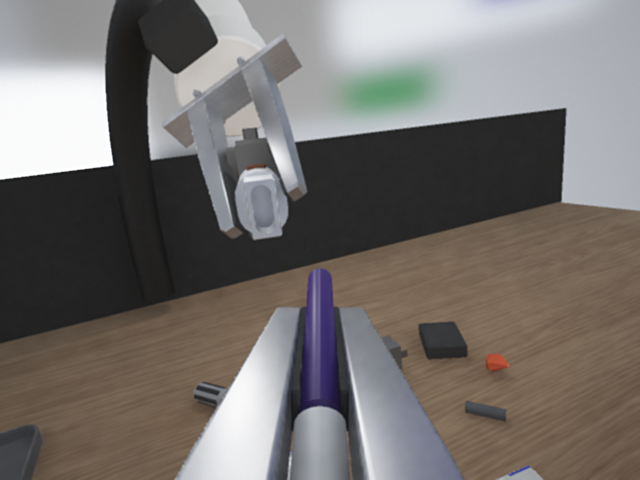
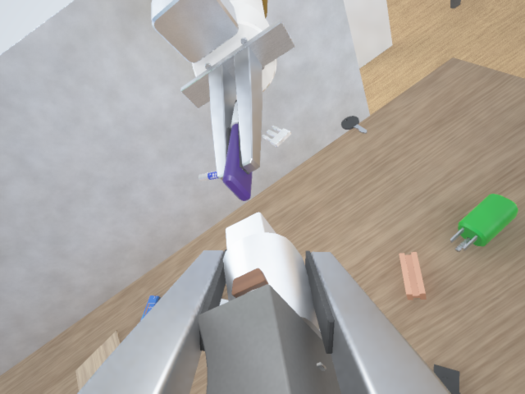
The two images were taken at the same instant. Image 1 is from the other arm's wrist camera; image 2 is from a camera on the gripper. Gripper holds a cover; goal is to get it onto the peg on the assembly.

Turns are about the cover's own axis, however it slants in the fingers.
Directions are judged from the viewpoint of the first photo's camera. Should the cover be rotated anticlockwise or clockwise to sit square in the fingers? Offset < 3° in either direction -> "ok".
Anticlockwise

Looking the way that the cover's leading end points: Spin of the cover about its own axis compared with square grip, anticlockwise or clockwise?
Anticlockwise
